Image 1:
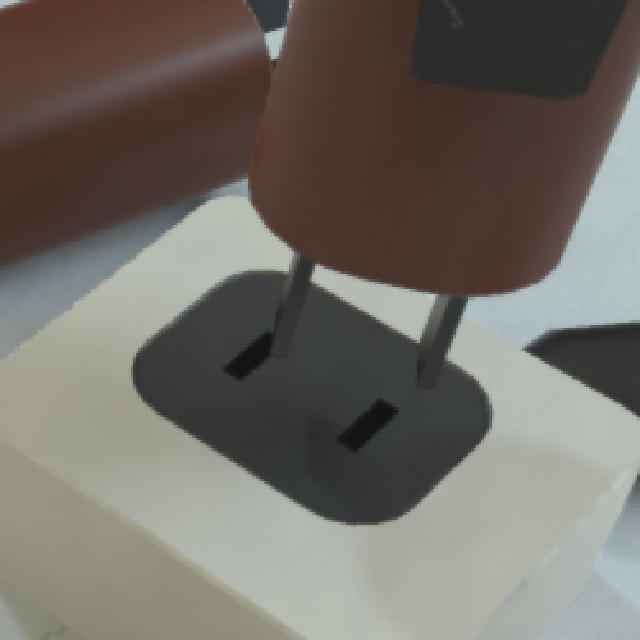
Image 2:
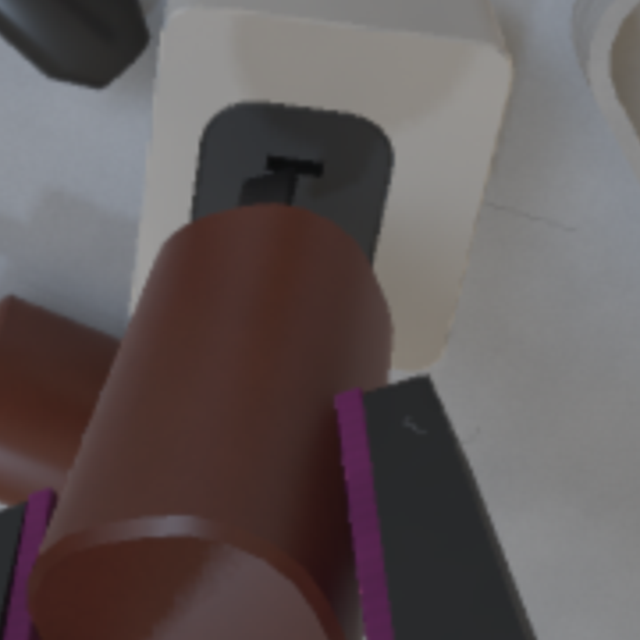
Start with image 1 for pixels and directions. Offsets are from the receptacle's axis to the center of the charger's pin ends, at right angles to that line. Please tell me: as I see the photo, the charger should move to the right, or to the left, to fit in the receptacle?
To the left

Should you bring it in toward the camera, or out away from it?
Out away from it

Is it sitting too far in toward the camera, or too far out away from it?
Too far in toward the camera

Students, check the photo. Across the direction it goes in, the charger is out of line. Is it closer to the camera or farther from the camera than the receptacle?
Closer

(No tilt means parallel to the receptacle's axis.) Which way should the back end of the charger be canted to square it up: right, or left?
It should be canted left.

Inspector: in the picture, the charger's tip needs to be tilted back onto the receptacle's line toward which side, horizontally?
Right

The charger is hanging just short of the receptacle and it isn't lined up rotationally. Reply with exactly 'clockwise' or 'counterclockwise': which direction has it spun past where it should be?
counterclockwise

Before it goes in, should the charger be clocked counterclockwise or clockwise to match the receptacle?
clockwise

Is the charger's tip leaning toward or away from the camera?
It's leaning toward the camera.

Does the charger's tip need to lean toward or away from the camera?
It needs to lean away from the camera.
